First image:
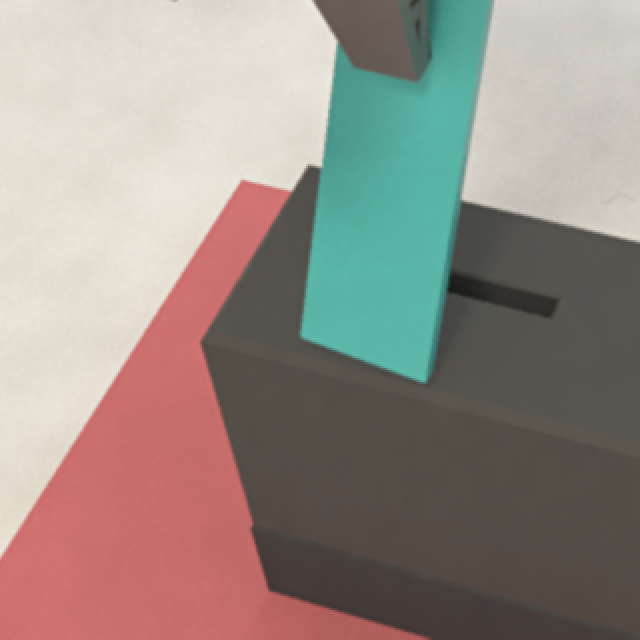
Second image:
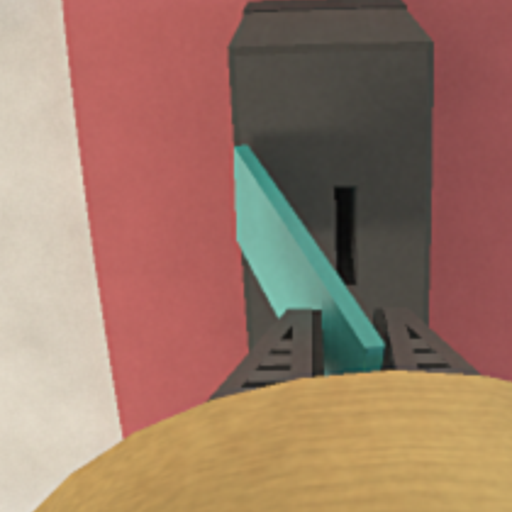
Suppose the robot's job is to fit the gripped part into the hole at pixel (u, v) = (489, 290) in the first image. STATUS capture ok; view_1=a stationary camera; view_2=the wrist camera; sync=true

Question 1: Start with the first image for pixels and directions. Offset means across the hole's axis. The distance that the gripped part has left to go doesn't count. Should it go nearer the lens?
No
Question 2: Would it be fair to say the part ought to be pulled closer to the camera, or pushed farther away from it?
pushed
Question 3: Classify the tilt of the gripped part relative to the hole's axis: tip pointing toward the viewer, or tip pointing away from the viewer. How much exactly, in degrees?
toward, 12 deg
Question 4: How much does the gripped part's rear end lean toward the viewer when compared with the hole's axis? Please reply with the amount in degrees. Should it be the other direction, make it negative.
-12
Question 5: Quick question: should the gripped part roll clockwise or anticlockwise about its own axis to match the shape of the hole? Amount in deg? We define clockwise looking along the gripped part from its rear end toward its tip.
anticlockwise, 1 deg
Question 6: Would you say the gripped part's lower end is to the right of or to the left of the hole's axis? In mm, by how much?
left, 21.0 mm
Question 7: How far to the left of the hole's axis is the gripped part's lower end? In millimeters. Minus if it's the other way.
21.0
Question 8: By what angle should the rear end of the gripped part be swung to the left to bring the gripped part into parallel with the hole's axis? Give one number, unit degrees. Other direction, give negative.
14
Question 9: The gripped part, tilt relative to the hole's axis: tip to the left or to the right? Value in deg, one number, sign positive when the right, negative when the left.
-14
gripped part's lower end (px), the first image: [366, 356]
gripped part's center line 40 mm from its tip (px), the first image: [397, 140]
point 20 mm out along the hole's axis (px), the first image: [480, 208]
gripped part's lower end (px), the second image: [241, 193]
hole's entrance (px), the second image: [345, 237]
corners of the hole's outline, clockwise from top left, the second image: [334, 187], [354, 186], [356, 285], [336, 286]
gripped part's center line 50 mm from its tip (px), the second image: [319, 321]
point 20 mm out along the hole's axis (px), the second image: [349, 276]
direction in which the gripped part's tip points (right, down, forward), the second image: [-0.30, -0.56, 0.77]
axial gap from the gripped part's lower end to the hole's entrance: 4.1 mm
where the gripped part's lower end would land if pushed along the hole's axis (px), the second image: [243, 187]
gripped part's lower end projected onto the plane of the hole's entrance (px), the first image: [369, 372]
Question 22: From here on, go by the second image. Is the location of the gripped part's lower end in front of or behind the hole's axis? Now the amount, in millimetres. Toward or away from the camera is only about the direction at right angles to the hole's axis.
in front, 10.6 mm
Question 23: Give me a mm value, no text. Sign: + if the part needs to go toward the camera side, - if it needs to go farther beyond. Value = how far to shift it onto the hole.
-10.6
